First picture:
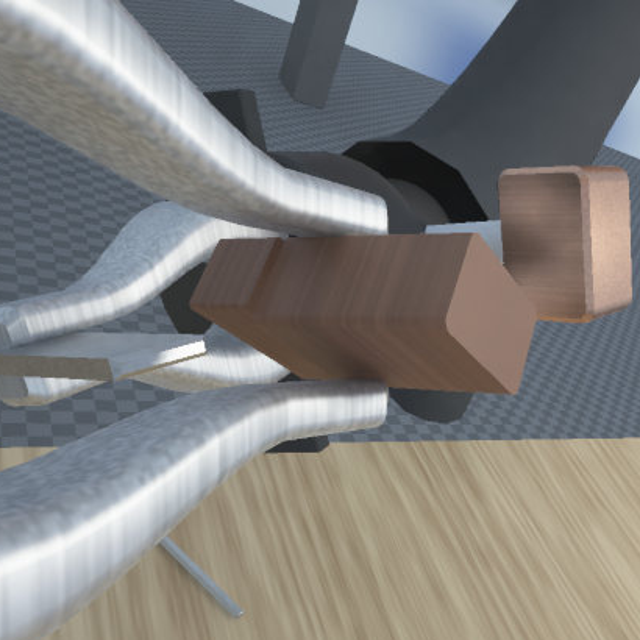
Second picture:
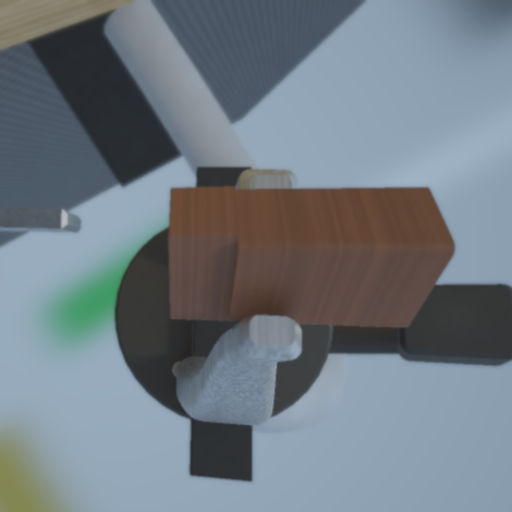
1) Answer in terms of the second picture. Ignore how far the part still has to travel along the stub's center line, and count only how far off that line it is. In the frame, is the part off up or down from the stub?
down

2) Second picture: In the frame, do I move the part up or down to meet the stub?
up

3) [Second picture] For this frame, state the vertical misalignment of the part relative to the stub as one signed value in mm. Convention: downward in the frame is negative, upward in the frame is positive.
-5.7 mm

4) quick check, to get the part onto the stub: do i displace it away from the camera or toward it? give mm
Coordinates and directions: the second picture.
away from the camera, 4.2 mm

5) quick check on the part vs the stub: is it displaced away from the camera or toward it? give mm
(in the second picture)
toward the camera, 4.2 mm

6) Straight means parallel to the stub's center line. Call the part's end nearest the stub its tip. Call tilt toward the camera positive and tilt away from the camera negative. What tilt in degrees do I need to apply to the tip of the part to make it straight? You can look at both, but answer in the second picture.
+1.8°

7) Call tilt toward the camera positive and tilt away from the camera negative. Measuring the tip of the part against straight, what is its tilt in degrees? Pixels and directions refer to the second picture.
-1.8°

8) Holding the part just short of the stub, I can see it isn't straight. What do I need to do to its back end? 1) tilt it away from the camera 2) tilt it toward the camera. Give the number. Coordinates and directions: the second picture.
1
